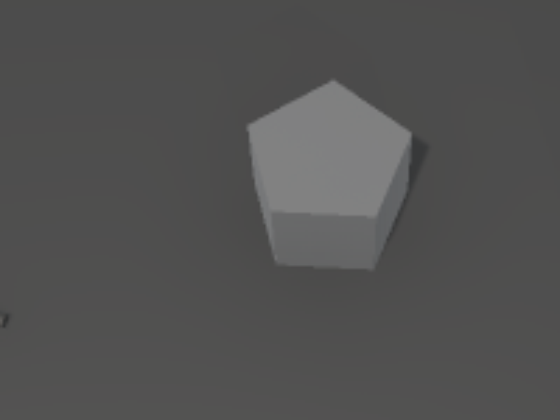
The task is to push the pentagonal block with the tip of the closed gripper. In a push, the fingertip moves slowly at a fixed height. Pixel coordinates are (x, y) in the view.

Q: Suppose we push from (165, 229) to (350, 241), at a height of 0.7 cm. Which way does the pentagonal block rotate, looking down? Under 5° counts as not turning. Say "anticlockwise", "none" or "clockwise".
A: anticlockwise
